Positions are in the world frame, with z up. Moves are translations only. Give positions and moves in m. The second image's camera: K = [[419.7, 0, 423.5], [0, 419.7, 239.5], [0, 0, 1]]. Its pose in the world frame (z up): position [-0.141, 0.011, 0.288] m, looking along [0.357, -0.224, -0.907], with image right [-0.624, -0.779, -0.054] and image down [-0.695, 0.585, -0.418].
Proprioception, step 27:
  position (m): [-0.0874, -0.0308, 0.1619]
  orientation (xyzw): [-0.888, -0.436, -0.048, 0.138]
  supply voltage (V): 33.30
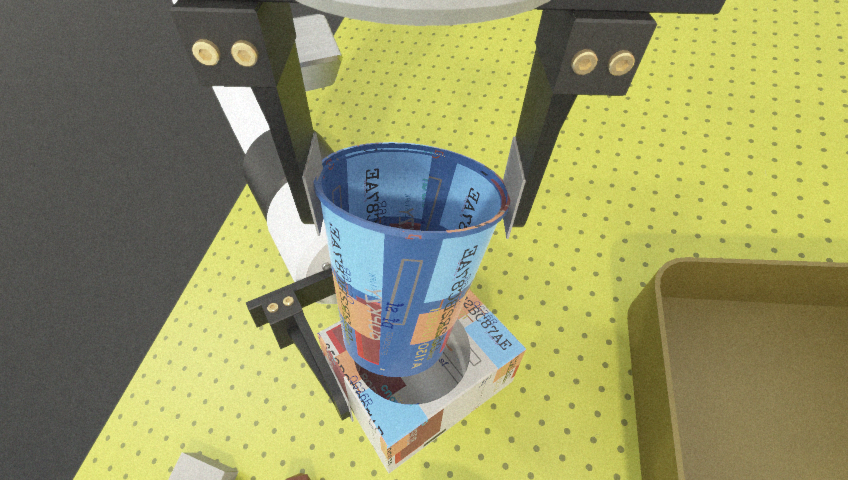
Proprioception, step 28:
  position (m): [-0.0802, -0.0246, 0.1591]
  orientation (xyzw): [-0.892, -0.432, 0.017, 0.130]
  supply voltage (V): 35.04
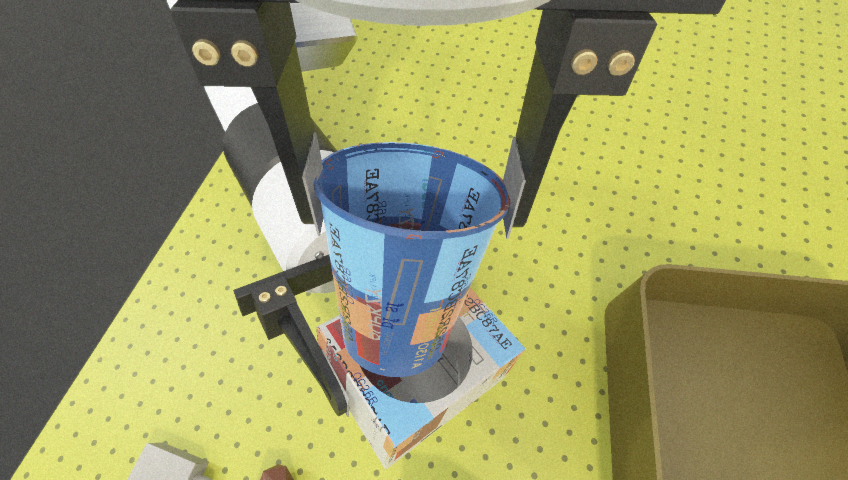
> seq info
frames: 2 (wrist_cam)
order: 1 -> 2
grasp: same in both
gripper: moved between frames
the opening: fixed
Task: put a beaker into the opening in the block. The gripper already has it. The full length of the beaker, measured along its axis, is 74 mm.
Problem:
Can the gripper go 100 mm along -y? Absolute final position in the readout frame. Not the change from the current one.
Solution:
[-0.0802, -0.1246, 0.1591]
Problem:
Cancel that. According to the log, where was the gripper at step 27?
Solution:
[-0.0874, -0.0308, 0.1619]
